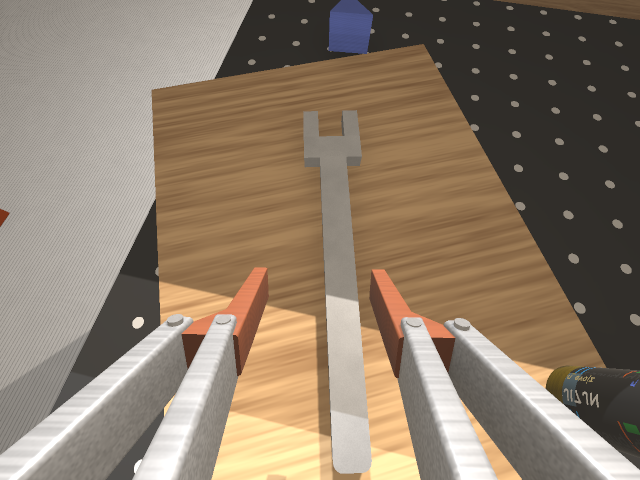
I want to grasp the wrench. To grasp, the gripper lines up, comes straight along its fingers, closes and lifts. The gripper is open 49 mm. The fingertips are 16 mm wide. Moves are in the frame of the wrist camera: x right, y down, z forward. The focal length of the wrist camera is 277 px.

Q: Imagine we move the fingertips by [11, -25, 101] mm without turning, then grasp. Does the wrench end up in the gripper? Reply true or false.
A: true

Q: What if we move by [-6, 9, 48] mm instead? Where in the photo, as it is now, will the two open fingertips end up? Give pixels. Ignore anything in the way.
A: [272, 285] and [347, 287]

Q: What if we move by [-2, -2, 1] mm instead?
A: [264, 278] and [365, 279]

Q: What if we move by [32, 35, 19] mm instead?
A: [333, 341] and [422, 343]

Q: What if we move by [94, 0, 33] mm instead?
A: [434, 274] and [516, 275]

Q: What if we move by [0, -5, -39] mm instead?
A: [246, 284] and [391, 287]

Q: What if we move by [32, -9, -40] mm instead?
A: [340, 274] and [487, 276]

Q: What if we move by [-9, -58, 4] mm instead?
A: [250, 163] and [349, 165]

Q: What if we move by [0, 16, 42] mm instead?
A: [280, 298] and [358, 299]
